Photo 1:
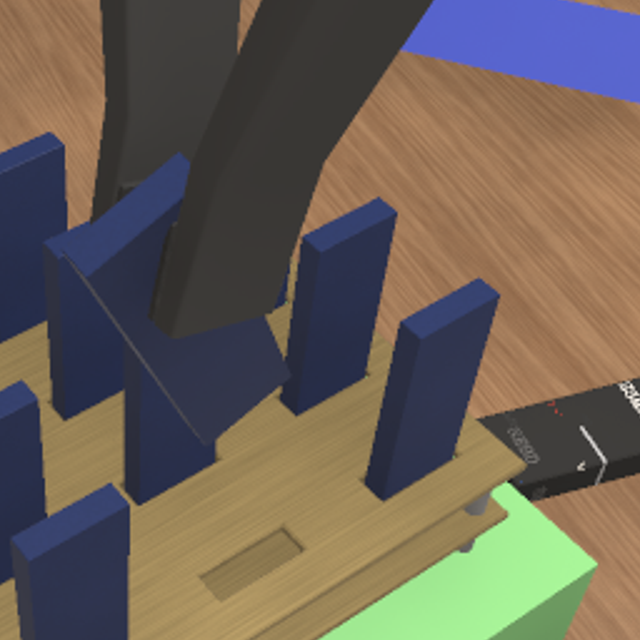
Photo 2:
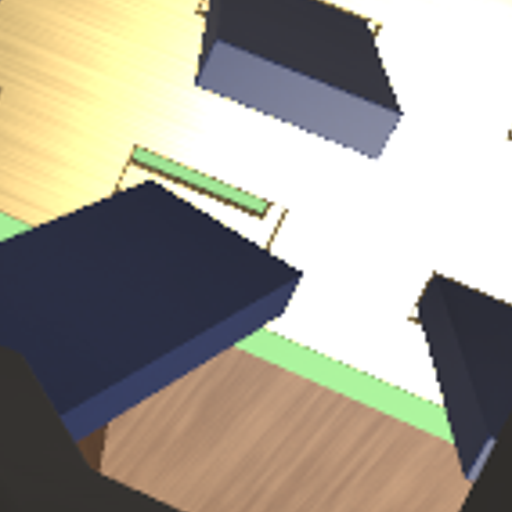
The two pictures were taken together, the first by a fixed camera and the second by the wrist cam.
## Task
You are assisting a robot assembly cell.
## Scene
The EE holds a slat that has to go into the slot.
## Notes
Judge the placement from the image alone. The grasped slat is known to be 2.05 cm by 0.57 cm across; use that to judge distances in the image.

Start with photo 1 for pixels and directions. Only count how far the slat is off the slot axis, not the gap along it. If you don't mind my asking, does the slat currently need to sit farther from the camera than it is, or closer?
closer
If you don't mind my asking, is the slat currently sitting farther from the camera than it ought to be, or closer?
farther
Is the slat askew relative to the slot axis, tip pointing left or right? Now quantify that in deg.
right, 11°
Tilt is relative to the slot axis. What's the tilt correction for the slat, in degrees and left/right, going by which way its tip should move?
11° left
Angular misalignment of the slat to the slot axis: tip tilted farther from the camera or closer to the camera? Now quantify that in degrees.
farther, 24°
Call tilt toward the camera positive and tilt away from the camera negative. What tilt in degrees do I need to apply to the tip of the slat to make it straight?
+24°
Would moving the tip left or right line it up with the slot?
right
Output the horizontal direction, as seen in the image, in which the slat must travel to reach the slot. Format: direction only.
right
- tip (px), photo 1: [239, 401]
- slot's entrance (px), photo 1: [252, 561]
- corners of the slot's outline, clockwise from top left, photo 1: [199, 574], [282, 524], [304, 548], [220, 599]
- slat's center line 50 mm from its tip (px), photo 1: [184, 304]
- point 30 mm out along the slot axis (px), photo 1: [263, 474]
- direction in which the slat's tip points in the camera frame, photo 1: [0.29, 0.32, 0.90]
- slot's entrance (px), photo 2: [199, 201]
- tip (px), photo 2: [216, 244]
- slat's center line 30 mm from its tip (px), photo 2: [74, 316]
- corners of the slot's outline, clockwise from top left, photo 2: [136, 148], [284, 210], [262, 254], [116, 192]
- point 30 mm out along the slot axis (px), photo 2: [191, 269]
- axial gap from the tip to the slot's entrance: 43.5 mm
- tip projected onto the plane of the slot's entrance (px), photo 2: [223, 148]
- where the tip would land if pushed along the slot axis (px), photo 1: [226, 533]
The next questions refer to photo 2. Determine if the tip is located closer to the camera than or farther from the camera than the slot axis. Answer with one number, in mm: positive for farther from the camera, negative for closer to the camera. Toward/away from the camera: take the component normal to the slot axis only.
-8.1
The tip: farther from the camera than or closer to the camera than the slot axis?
closer
